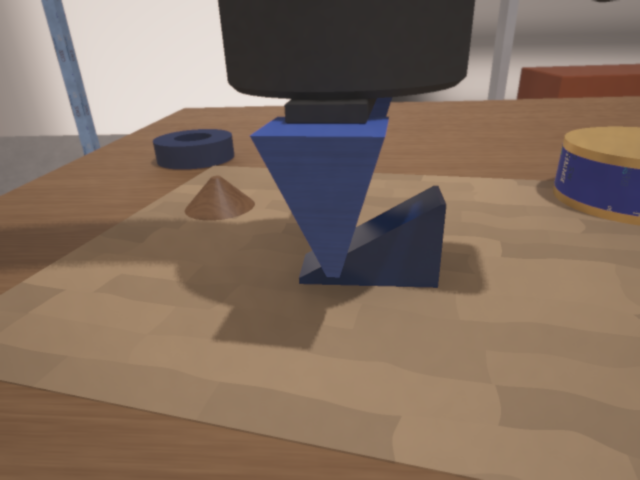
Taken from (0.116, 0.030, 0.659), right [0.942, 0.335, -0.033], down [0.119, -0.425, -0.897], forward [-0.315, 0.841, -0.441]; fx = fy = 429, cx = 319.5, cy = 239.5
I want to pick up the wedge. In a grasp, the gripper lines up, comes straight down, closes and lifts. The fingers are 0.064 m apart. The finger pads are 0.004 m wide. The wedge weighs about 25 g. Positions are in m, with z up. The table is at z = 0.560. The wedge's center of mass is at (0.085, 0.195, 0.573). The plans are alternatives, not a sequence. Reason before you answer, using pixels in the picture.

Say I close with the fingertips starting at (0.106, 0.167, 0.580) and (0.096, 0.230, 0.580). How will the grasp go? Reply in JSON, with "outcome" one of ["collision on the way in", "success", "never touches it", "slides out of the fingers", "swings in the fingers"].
Open fingertips: (428, 272) and (422, 206)
Their height above the table: 0.020 m
Way in: clear.
The fingers overlap it by 0.017 m from their tips.
Width at the pads: 0.022 m
Once gripped, the pads press on it head-on.
Weight: about 25 g
Center of mass: (387, 247), 0.016 m horizontally from the middle of where it's gripped
The pads can hold that.
Answer: {"outcome": "success"}

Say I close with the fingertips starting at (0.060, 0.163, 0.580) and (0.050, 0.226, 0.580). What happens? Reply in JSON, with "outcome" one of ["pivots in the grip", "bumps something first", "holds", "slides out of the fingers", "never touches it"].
Open fingertips: (305, 260) and (331, 200)
Their height above the table: 0.020 m
Way in: clear.
Between the pads: nothing. They close 0.010 m short of it.
Answer: {"outcome": "never touches it"}
